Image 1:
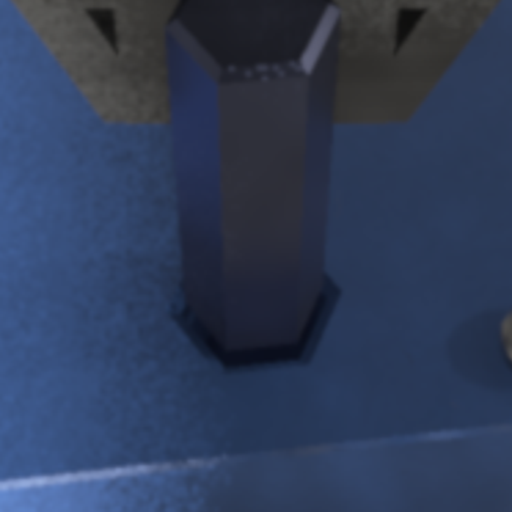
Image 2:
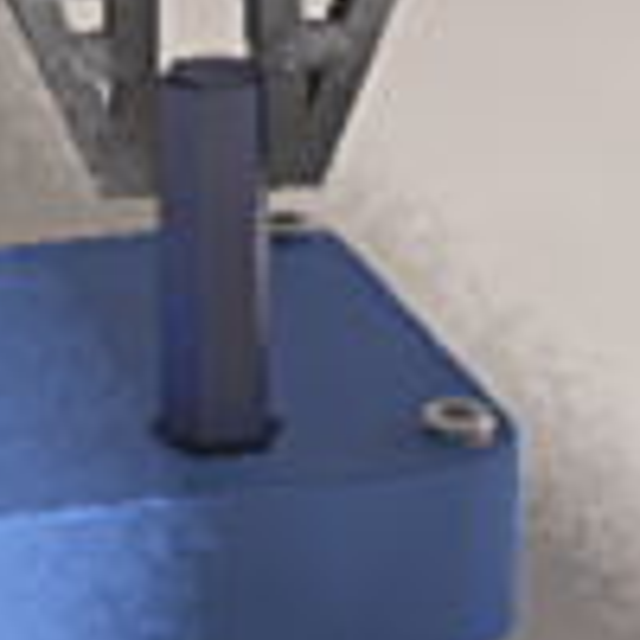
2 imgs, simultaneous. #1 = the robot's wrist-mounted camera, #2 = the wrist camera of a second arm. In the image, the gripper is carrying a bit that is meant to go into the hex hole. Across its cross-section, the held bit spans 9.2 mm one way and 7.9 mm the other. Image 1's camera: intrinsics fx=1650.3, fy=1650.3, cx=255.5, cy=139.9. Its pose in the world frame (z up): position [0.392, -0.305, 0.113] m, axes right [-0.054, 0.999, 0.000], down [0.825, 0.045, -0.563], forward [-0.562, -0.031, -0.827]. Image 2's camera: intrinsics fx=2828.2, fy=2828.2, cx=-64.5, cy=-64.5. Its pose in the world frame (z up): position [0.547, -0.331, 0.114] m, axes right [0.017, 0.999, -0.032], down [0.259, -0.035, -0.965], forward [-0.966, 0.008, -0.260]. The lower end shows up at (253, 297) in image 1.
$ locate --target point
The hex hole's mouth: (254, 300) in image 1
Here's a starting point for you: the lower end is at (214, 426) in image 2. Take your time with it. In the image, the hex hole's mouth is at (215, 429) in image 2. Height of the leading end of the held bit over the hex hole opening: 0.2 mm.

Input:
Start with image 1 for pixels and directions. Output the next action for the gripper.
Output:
It's lined up and straight, so slide it straight in.

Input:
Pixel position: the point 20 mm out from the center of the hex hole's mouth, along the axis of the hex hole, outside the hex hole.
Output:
(254, 129)

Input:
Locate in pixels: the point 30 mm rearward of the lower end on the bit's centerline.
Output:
(253, 13)

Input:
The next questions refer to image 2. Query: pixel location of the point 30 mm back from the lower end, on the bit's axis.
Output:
(212, 69)

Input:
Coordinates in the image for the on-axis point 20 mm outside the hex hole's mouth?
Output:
(214, 194)

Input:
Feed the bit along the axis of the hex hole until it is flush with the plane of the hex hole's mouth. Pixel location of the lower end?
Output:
(215, 428)

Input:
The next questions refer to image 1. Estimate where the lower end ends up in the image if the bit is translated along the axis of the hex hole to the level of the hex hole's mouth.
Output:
(253, 298)
